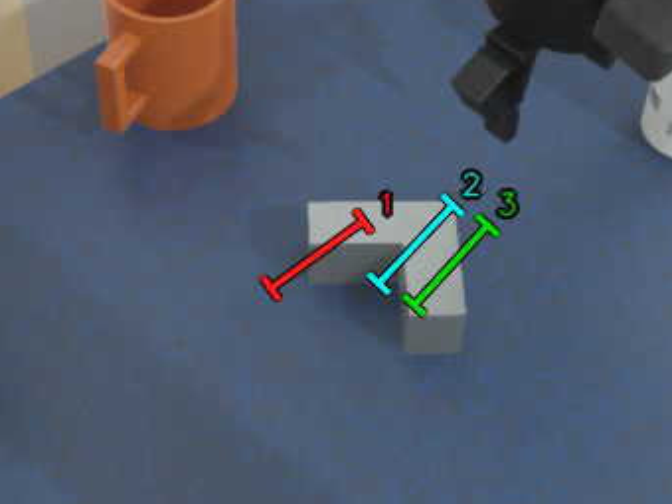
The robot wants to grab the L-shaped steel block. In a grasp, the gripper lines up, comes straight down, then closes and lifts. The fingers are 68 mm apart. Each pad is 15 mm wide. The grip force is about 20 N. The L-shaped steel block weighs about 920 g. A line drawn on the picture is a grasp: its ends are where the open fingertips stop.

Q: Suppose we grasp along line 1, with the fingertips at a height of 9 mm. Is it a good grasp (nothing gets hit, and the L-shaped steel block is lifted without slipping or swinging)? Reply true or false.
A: false
